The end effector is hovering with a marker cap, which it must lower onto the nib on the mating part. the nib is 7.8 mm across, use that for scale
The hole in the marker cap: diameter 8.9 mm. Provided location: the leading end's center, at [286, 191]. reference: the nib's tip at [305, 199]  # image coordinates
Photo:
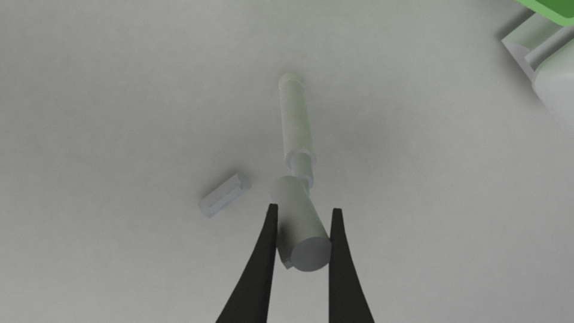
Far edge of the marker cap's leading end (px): [287, 205]
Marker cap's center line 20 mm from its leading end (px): [301, 229]
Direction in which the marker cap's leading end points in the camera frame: [-0.22, -0.49, 0.85]
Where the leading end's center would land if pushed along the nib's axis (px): [285, 183]
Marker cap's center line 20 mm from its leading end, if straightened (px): [289, 232]
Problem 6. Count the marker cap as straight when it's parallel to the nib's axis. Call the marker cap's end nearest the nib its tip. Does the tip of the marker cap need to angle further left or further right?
Further right
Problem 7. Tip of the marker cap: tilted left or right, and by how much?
Left by 11°
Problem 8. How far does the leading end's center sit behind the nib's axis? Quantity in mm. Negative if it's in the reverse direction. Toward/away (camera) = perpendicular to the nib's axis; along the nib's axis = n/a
-7.1
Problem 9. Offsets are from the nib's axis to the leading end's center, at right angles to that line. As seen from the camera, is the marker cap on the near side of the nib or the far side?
near
